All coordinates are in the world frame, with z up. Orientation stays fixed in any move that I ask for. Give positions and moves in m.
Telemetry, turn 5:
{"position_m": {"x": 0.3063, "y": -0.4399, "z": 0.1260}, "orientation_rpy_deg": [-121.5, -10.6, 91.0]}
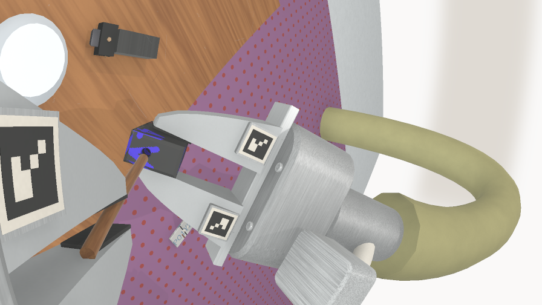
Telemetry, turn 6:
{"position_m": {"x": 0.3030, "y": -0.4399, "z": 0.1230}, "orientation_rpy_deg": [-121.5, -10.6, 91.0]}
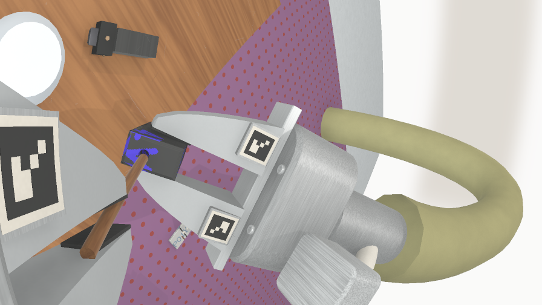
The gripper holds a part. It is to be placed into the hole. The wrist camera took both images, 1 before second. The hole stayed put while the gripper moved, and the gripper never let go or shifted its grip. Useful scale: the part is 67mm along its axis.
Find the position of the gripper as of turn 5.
{"x": 0.3063, "y": -0.4399, "z": 0.1260}

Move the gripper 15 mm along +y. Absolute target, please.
{"x": 0.3030, "y": -0.4249, "z": 0.1230}
